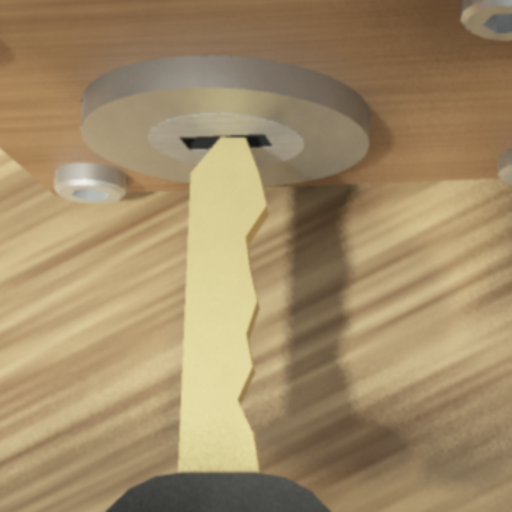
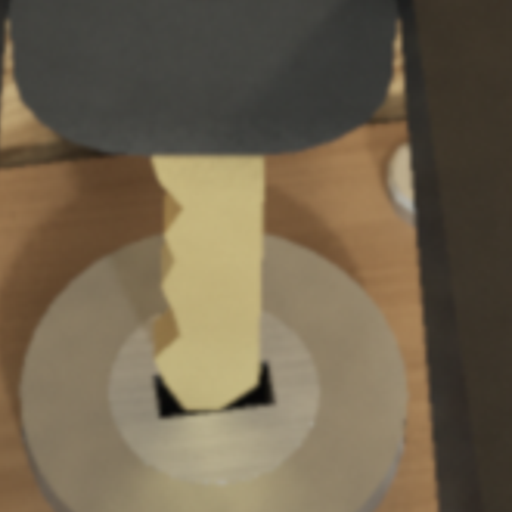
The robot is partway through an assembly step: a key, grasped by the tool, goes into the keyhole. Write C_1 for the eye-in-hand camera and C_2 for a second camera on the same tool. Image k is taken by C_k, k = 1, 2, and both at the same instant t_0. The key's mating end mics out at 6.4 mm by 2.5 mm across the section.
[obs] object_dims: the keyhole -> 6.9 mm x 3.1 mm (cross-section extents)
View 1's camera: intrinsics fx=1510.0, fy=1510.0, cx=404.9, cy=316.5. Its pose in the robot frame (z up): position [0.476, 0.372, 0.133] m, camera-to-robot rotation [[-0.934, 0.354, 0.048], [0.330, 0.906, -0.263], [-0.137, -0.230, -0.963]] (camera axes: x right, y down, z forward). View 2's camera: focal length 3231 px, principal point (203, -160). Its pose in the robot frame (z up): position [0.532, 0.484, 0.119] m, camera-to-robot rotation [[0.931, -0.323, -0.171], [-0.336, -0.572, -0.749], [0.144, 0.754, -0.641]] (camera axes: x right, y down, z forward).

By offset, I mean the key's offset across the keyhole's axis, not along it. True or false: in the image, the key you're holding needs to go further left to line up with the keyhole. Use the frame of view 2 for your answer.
False
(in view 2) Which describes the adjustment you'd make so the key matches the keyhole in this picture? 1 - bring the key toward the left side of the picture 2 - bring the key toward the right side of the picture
2
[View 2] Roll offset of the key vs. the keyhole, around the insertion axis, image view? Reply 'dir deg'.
cw 8
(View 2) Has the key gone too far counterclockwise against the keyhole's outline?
No
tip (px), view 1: (234, 143)
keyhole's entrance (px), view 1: (226, 141)
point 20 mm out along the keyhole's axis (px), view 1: (217, 387)
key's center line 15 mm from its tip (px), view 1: (228, 325)
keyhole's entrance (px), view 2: (214, 390)
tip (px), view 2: (202, 390)
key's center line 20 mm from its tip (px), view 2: (202, 199)
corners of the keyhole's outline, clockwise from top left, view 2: (152, 375), (268, 360), (276, 405), (159, 420)
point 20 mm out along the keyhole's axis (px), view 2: (215, 199)
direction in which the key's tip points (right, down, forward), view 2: [0.00, 0.65, 0.76]
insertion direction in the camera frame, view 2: [0.00, 0.65, 0.76]
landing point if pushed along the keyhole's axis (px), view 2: (202, 391)
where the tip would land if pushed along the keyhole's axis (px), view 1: (234, 141)
